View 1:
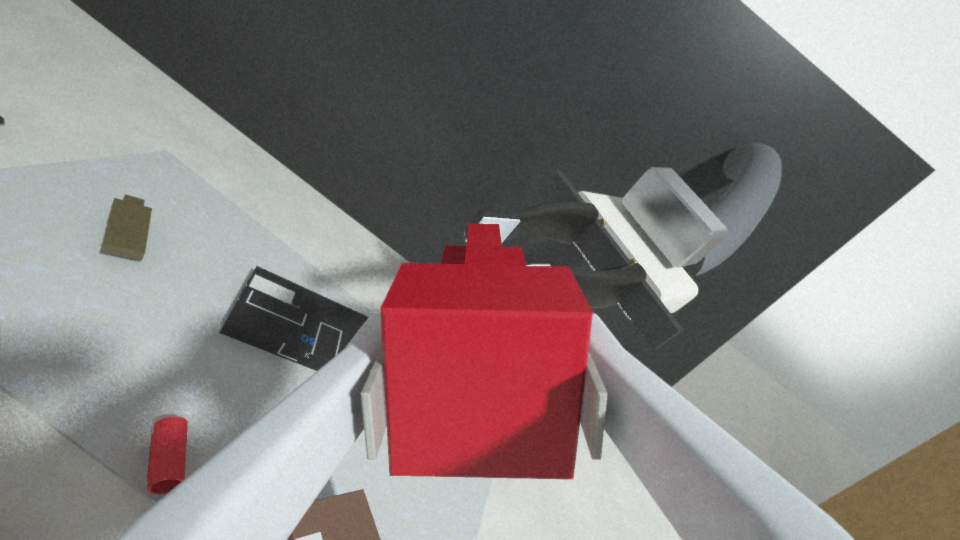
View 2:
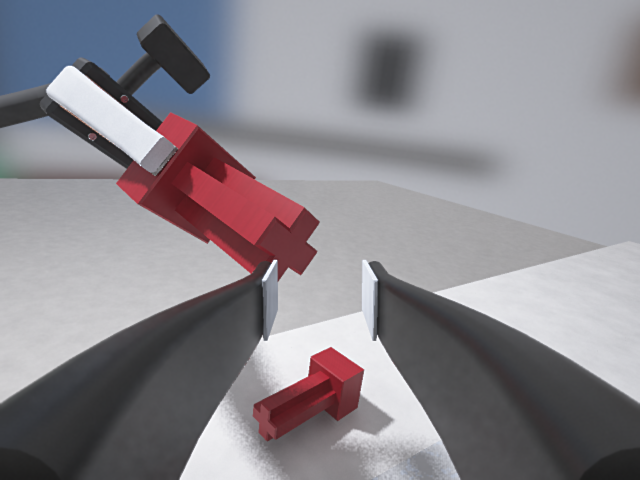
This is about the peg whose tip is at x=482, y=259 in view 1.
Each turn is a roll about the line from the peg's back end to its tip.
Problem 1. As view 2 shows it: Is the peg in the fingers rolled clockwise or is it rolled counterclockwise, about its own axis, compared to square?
Counterclockwise
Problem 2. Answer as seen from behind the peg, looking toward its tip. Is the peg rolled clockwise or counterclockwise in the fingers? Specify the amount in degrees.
Clockwise, 1.6 deg
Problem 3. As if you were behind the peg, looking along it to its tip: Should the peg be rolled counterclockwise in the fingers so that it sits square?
Yes
